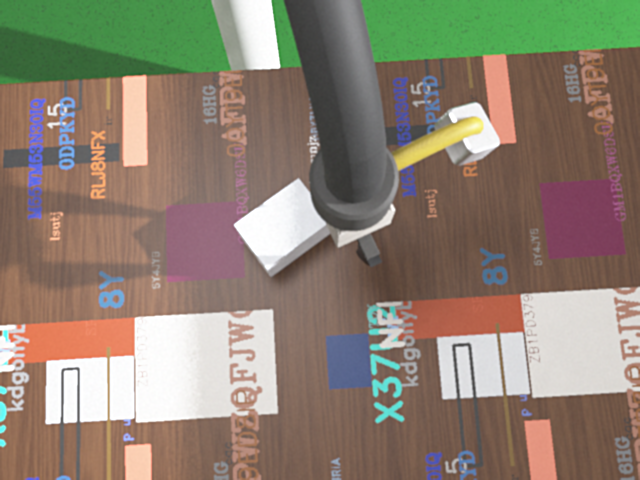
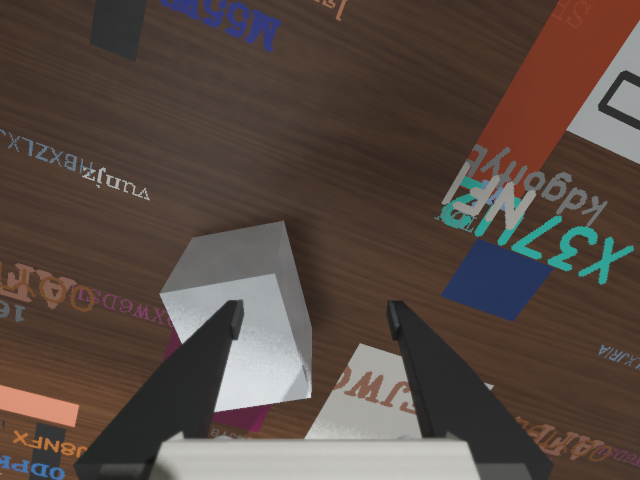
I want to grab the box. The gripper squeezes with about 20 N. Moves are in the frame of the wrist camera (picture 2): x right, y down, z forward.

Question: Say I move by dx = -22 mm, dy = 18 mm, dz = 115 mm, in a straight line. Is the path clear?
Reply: No.

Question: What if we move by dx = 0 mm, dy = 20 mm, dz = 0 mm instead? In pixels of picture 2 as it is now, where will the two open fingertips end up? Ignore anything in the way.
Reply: [244, 363] and [387, 363]

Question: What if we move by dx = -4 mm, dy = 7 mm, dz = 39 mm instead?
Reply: [251, 307] and [364, 308]

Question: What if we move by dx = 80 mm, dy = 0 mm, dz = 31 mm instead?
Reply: [445, 294] and [562, 294]

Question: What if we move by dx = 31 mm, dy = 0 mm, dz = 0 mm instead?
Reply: [332, 306] and [474, 306]
